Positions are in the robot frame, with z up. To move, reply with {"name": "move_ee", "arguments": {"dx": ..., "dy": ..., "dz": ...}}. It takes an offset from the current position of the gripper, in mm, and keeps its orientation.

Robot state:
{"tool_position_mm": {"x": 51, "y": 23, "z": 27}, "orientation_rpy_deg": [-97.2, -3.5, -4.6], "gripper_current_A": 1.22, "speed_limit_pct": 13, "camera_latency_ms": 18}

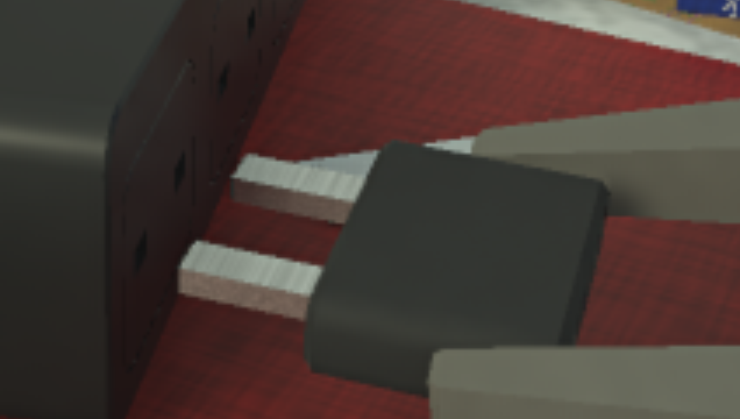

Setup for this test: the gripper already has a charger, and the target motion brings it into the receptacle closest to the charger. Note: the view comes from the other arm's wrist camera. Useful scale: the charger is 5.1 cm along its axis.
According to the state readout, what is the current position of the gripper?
{"x": 51, "y": 23, "z": 27}
